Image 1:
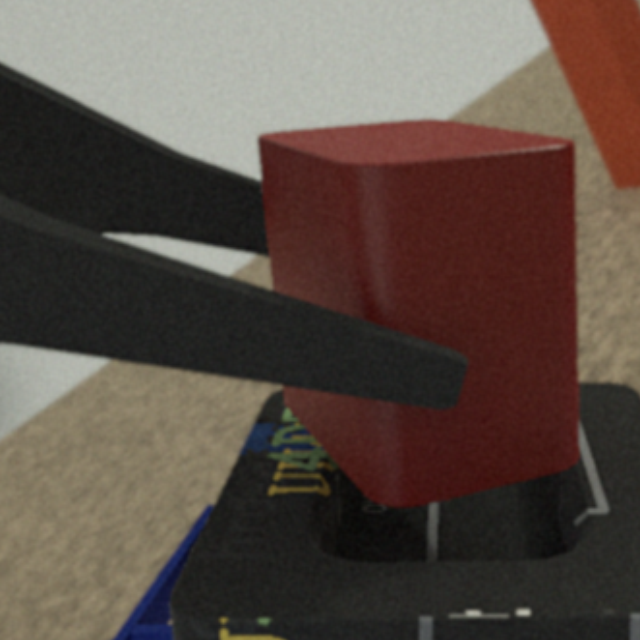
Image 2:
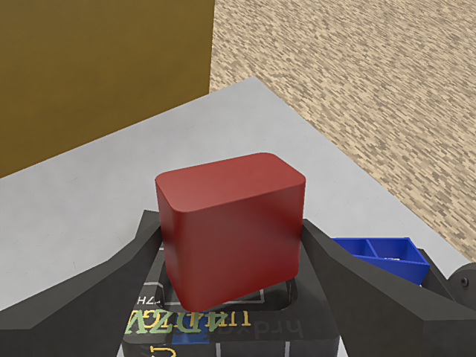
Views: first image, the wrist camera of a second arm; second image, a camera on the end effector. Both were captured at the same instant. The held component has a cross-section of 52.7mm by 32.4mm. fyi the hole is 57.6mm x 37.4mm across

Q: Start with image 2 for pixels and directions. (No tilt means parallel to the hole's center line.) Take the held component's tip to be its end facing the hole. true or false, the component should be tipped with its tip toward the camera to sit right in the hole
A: true
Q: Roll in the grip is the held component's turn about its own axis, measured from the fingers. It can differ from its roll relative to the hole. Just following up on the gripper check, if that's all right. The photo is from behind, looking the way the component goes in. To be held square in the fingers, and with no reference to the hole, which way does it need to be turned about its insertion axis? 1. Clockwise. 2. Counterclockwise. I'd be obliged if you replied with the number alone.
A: 1
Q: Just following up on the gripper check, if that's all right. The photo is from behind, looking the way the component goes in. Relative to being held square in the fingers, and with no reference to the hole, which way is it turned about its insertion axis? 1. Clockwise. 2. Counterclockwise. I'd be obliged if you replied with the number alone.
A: 2
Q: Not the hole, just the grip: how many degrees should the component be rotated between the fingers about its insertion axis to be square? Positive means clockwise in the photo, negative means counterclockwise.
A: 24°
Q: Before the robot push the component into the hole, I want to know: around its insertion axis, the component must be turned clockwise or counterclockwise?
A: Clockwise
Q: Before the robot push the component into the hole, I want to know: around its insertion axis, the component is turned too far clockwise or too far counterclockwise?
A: Too far counterclockwise
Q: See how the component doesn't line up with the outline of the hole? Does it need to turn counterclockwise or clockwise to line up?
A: clockwise
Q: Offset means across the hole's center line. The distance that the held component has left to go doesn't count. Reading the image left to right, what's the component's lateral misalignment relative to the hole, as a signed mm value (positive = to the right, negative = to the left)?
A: +2.6 mm
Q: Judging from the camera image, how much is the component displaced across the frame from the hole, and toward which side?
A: 2.6 mm toward the right
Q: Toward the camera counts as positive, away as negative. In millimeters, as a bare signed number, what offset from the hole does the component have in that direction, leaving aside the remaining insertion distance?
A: 4.6
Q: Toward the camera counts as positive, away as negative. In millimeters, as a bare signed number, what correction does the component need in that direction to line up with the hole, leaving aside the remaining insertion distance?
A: -4.6
